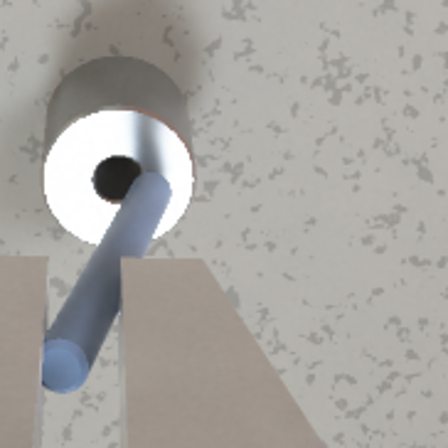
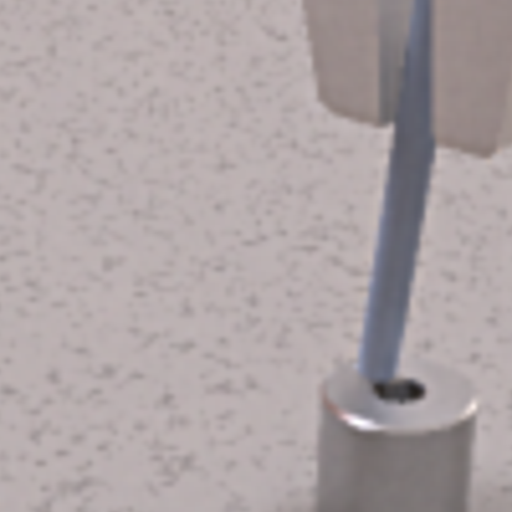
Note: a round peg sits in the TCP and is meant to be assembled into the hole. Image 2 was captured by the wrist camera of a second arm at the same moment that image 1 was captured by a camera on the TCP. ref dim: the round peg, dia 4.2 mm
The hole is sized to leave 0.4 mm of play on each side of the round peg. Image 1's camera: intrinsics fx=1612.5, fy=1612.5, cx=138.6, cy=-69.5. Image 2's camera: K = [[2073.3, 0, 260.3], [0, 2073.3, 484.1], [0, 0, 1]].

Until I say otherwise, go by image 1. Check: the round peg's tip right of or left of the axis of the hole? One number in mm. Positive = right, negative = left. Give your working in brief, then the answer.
Tip at (152, 190), hole at (118, 179)
Gap along the axis ≈ 0.5 mm
Pushed straight in, it lands at (152, 188)
Its miss has a component of 33.3 px right
Scale that way ≈ 9.83 px/mm
Offset = 33.3 / 9.83 = 3.4 mm
=> 3.4
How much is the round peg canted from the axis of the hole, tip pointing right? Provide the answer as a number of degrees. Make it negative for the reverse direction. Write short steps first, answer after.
Tip at (152, 190)
30 mm back along its center line: (98, 293)
If it were straight, that would be at (162, 340)
The difference has a component of 61.7 px left
At about 11.99 px/mm, that's 61.7 / 11.99 = 5.1 mm
Its rear end leans asin(5.1 / 30) = 10° that way, so its tip points right
=> 10
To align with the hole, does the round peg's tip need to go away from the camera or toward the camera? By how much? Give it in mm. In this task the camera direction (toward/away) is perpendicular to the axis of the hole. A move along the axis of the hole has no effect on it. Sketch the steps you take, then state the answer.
Image 1: tip at (152, 190), hole at (118, 179)
Image 2: tip at (376, 371), hole at (399, 390)
Let g be the gap along the axis, d the offset away from image 1's camera, and s the offset to the right in image 1
s ≈ 3.4 mm
In image 1 it looks 1.2 mm out along the axis: 0.41 g + 0.91 d - 0.02 s = 1.2
In image 2 it looks 1.7 mm out along the axis: 0.88 g + 0.42 d + 0.23 s = 1.7
Solving: g = 0.5 mm, d = 1.2 mm
=> toward, 1.2 mm
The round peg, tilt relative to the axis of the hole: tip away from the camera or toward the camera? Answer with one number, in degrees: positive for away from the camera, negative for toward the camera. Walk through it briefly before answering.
Tip at (152, 190)
30 mm back along its center line: (98, 293)
If it were straight, that would be at (162, 340)
The difference has a component of 45.5 px toward the camera
At about 10.82 px/mm, that's 45.5 / 10.82 = 4.2 mm
Its rear end leans asin(4.2 / 30) = 8° that way, so its tip points away from the camera
=> 8
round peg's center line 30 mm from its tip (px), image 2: (417, 121)
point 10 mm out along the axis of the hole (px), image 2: (405, 299)
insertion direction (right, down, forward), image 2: [-0.02, 0.86, 0.52]
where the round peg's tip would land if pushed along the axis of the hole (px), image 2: (376, 376)
